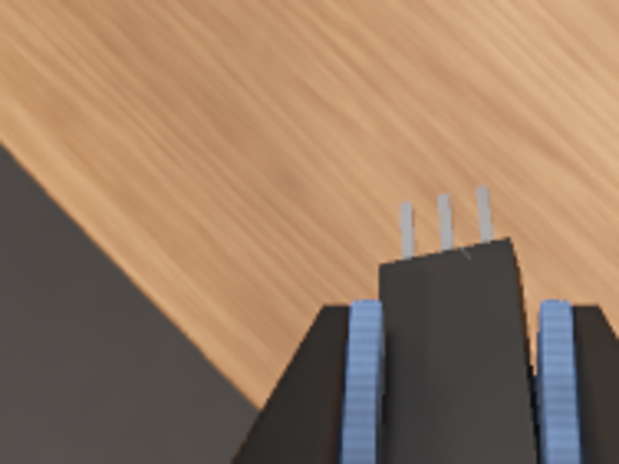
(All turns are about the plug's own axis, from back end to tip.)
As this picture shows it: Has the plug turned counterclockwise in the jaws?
yes
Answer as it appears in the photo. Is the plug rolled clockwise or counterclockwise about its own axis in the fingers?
counterclockwise
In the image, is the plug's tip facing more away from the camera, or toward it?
away
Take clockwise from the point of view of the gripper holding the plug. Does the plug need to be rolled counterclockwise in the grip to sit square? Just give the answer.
no
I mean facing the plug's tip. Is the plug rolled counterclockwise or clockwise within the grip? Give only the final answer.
clockwise
